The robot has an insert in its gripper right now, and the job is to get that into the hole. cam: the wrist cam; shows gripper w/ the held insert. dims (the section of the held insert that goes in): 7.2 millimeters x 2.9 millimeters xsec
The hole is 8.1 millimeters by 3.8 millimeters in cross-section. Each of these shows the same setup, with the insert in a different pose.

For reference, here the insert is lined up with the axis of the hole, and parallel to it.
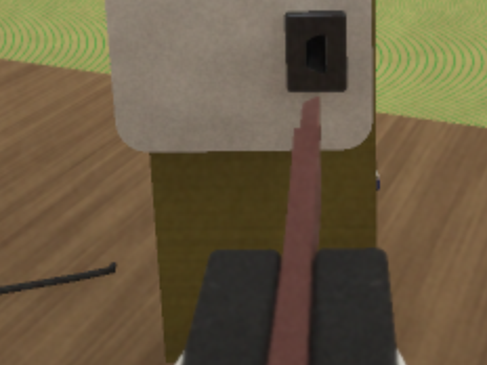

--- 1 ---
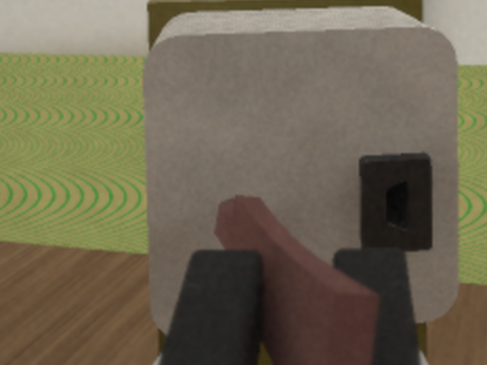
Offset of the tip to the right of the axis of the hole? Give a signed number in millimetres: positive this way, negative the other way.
-28.0
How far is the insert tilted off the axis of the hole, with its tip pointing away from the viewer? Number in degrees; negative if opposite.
+8
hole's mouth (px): (397, 206)
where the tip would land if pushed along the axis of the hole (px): (225, 214)
